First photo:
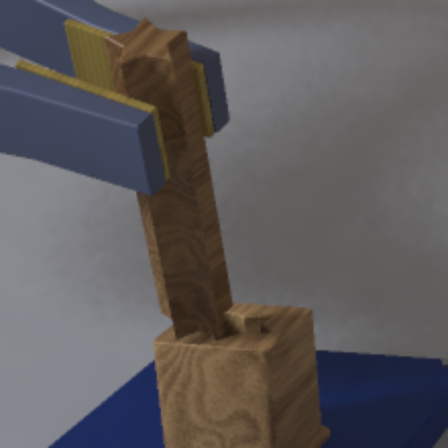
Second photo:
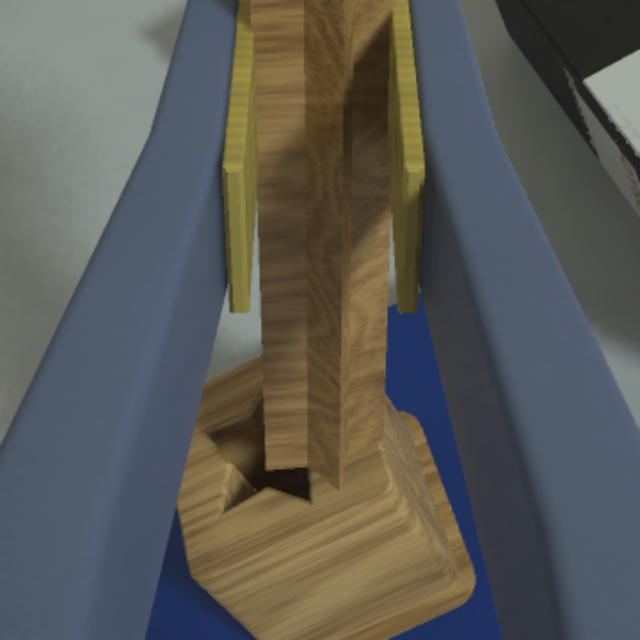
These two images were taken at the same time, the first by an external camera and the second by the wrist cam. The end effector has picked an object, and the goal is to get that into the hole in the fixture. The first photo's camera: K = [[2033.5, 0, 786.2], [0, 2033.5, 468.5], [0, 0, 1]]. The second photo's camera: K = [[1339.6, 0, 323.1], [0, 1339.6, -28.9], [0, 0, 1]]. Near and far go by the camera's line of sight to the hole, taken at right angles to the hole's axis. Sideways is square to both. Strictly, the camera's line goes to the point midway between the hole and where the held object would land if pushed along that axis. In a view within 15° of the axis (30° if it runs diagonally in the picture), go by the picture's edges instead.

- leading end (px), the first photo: [197, 318]
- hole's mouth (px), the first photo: [234, 324]
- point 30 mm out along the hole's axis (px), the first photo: [223, 208]
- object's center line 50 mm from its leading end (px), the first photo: [167, 158]
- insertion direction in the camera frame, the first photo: [-0.02, 0.91, 0.41]
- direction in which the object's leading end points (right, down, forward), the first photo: [-0.08, 0.67, 0.74]
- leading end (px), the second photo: [319, 440]
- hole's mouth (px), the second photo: [268, 444]
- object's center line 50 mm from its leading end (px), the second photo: [318, 164]
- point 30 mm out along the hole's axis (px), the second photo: [183, 341]
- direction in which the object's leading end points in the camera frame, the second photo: [0.00, 0.86, 0.51]
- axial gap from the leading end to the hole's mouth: 4 mm
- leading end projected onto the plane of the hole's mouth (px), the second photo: [329, 453]
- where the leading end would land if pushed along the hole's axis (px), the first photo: [199, 334]

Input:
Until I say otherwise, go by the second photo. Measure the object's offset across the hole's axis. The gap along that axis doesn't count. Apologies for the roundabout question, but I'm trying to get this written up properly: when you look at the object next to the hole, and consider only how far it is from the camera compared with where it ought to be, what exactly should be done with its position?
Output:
Move it farther from the camera

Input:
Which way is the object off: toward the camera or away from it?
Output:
Toward the camera, 8 mm.

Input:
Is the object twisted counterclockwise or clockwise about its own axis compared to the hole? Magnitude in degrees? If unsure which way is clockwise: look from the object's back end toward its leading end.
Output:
clockwise, 14°

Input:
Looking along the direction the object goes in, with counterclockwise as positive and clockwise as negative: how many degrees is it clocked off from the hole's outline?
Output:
-14°

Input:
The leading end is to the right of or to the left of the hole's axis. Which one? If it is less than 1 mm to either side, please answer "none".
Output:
right

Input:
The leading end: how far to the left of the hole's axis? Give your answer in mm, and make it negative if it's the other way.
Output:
-6
